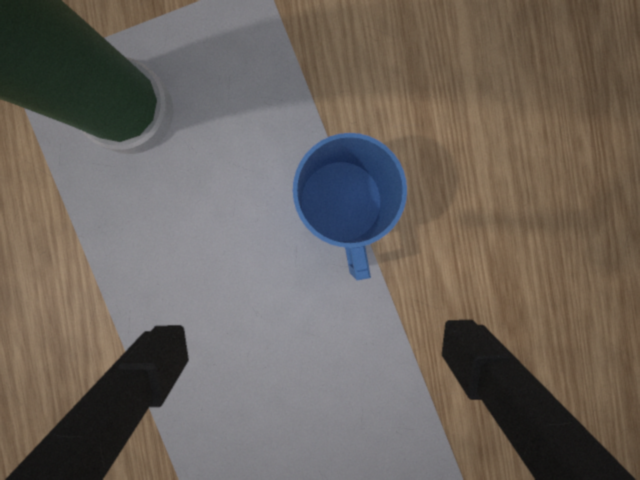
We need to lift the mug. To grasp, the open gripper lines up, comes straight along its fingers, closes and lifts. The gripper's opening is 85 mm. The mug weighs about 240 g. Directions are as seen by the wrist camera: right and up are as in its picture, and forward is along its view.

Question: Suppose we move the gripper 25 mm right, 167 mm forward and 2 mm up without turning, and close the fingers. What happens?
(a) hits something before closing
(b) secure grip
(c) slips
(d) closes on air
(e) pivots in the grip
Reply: b

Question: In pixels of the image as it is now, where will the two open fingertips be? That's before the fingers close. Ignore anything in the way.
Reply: (298, 277) and (395, 275)

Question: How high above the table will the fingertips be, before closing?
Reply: 54 mm

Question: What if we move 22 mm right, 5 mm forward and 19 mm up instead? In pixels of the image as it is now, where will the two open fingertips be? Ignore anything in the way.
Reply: (256, 282) and (498, 278)

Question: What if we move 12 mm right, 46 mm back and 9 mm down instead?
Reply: (144, 474) and (601, 461)

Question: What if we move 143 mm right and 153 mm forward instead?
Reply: (440, 281) and (542, 280)

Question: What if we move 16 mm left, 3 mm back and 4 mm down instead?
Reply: (135, 358) and (397, 352)
